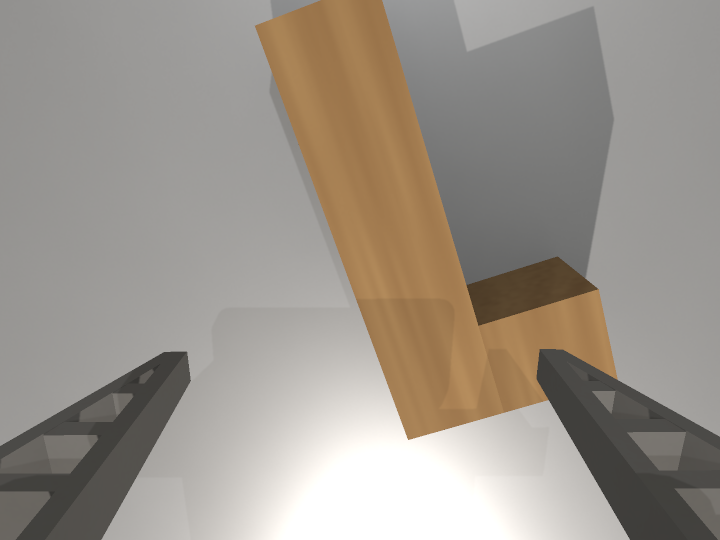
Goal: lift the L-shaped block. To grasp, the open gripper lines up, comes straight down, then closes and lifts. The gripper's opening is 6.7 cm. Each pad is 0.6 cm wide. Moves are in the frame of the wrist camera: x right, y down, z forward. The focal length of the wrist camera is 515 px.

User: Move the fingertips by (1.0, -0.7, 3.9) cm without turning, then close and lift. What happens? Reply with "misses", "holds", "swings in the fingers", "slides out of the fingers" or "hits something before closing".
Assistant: hits something before closing

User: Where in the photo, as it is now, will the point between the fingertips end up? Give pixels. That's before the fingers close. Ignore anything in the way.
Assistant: (400, 311)

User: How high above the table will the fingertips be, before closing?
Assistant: 1.8 cm
